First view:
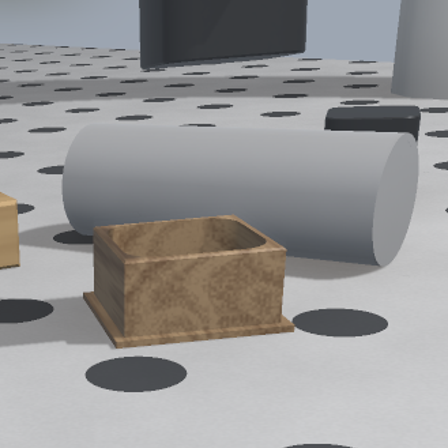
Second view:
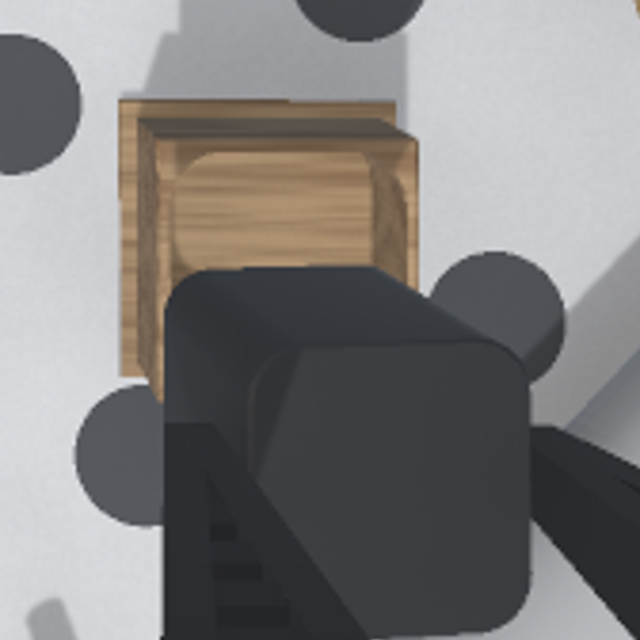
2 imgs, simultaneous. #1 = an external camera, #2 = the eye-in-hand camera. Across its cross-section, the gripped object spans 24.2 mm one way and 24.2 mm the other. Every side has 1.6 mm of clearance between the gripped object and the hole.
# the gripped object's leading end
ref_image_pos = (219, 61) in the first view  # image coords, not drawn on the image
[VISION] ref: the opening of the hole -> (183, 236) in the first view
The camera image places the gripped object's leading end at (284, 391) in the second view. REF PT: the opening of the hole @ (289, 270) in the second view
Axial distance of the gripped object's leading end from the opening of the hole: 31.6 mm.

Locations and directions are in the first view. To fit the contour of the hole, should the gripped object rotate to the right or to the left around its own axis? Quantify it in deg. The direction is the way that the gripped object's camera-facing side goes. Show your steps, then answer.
Across its leading end, its midline runs from (150, 66) to (287, 55)
Matched to the hole, that would run from (150, 66) to (287, 55)
So it's rolled about 0°
So: 0°
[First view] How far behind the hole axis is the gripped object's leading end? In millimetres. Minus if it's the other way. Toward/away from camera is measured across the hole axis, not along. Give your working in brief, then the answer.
The first view: leading end at (219, 61), hole at (183, 236)
The second view: leading end at (284, 391), hole at (289, 270)
Let g be the gap along the axis, d the offset away from the first view's camera, and s the offset to the right in the first view
s ≈ 5.4 mm
In the first view it looks 29.0 mm out along the axis: 0.97 g + 0.23 d = 29.0
In the second view it looks 7.4 mm out along the axis: 0.35 g + 0.82 d + 0.46 s = 7.4
Solving: g = 31.7 mm, d = -7.5 mm
So: -7.5
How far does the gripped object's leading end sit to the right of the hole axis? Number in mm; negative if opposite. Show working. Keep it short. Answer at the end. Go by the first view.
Leading end at (219, 61), hole at (183, 236)
Gap along the axis ≈ 31.6 mm
Pushed straight in, it lands at (211, 245)
Its miss has a component of 28.5 px to the right
Scale that way ≈ 5.3 px/mm
Offset = 28.5 / 5.3 = 5.4 mm
So: 5.4
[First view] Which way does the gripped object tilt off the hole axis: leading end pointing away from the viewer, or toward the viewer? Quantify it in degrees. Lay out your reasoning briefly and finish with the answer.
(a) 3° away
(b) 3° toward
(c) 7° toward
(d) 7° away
If it were straight, the gripped object would be seen about 85° from end-on
It's seen about 92° from end-on
Its rear end leans 92 - 85 = 7° away from the viewer, so its leading end points toward the viewer
So: c
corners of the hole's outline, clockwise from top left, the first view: (101, 227), (230, 216), (276, 246), (130, 259)
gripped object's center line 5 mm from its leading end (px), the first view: (219, 29)
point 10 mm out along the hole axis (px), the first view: (185, 183)
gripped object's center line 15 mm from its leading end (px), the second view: (349, 451)
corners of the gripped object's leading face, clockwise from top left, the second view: (161, 268), (403, 261), (405, 513), (162, 524)
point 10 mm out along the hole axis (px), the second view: (313, 295)
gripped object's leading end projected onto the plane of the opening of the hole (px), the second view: (212, 296)
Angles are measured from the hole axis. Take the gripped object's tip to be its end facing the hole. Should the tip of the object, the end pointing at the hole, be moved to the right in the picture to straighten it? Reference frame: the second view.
Yes
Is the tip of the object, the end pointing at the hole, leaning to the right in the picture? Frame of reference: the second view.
No
